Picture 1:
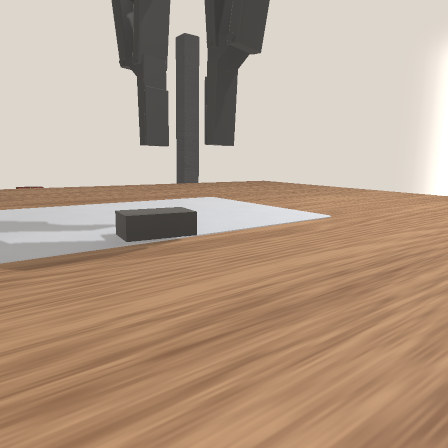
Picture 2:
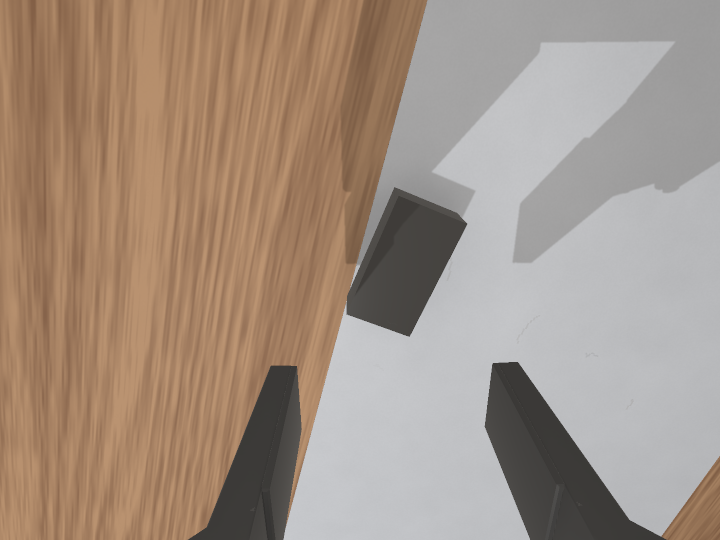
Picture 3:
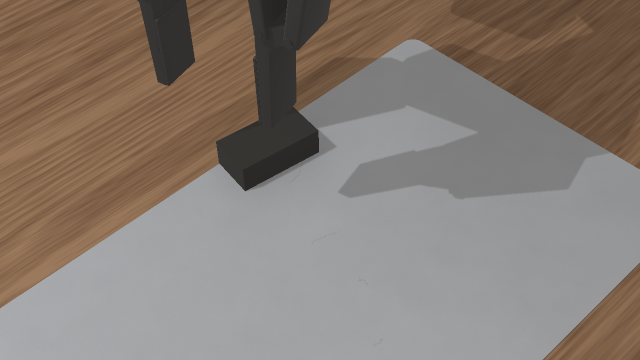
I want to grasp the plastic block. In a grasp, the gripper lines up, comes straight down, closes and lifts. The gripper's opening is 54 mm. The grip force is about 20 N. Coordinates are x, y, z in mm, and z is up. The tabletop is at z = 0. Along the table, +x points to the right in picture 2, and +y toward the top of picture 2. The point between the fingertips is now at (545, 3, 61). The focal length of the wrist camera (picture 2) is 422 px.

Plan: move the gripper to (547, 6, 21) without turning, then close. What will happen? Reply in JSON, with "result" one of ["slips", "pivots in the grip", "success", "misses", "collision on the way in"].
{"result": "misses"}

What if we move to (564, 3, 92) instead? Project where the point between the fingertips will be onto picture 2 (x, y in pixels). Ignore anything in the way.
(492, 486)

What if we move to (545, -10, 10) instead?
(384, 342)

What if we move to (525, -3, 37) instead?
(330, 368)

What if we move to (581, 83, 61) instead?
(572, 96)

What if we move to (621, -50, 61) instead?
(618, 526)

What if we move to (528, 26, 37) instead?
(337, 288)
